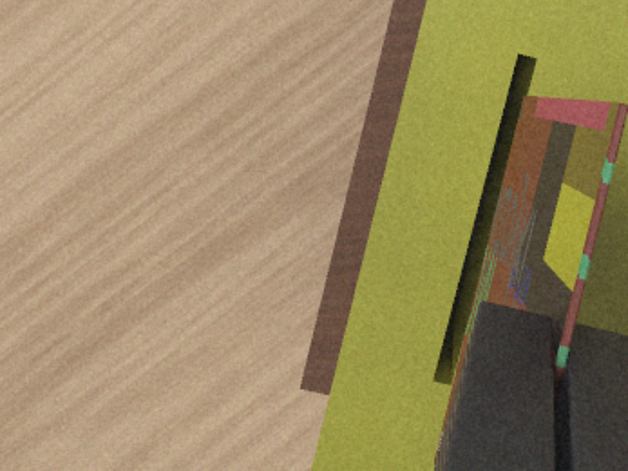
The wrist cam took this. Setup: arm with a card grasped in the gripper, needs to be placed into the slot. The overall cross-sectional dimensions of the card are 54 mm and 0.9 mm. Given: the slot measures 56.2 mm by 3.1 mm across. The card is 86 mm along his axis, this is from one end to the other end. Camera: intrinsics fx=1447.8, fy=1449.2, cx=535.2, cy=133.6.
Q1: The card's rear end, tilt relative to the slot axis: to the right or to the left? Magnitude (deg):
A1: 4 degrees right

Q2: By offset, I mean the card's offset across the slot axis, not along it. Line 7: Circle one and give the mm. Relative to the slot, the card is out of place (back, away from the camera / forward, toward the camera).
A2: Back, away from the camera, 1 mm

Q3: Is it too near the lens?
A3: No

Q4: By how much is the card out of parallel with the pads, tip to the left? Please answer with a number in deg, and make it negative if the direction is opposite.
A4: 2

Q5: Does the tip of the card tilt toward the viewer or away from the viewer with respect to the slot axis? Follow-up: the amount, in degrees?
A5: 10 degrees away

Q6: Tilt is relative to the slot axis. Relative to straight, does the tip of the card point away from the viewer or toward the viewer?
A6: away
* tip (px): [481, 278]
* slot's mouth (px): [483, 223]
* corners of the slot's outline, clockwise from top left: [518, 53], [537, 58], [451, 385], [432, 381]
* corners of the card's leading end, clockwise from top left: [521, 104], [527, 106], [442, 451], [436, 450]
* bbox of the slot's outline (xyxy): [432, 53, 537, 385]
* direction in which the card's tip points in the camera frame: [-0.10, -0.03, 0.99]
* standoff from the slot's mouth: 26 mm
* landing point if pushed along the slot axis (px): [481, 230]
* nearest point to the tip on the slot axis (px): [484, 270]
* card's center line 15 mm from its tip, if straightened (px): [482, 311]
